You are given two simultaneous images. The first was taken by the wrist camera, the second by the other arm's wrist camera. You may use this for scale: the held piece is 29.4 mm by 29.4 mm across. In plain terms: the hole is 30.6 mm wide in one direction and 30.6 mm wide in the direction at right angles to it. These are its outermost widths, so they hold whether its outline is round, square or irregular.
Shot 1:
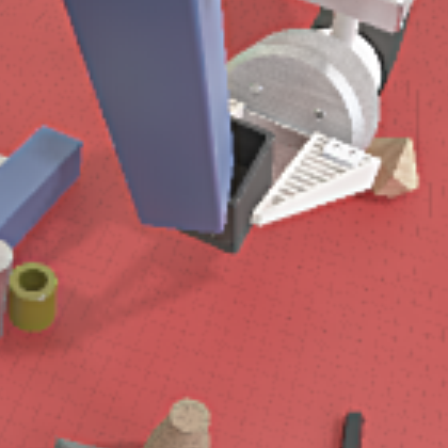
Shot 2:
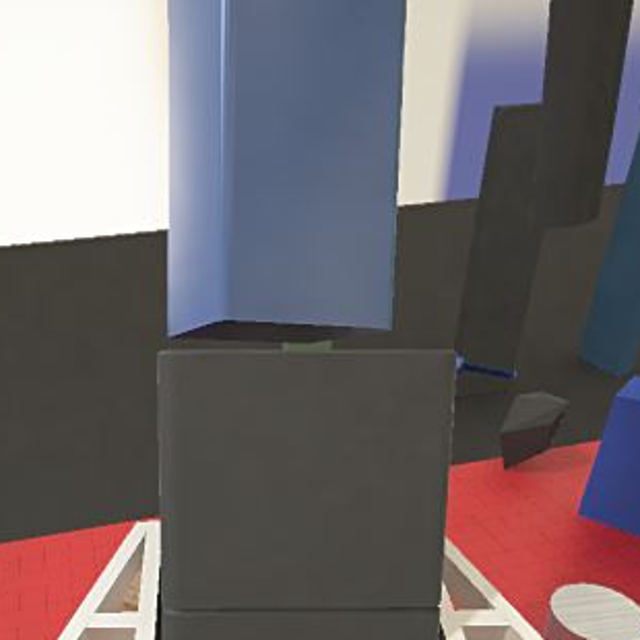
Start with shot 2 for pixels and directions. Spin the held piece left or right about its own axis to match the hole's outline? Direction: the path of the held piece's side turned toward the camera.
Left
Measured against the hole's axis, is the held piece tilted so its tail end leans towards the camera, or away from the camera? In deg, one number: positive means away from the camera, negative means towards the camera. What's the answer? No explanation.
+2
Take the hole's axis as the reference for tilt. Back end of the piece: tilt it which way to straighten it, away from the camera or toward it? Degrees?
Toward the camera, 2°
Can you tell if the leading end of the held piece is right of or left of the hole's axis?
Left
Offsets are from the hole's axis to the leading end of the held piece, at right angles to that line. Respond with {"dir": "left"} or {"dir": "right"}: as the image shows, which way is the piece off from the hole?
{"dir": "left"}
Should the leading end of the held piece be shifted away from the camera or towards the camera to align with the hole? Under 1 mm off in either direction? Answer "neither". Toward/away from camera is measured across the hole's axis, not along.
Towards
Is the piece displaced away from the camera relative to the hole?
Yes
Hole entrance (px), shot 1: (213,151)
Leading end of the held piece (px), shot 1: (187,191)
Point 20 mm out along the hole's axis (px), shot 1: (210,120)
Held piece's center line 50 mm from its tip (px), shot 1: (171,111)
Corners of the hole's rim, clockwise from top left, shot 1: (195,106), (268,135), (232,200), (156,168)
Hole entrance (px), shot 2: (290,355)
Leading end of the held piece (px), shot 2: (272,333)
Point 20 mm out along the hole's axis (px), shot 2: (293,204)
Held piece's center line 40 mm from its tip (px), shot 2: (277,80)
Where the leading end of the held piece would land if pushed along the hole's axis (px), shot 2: (271,360)
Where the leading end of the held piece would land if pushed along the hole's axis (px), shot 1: (187,197)
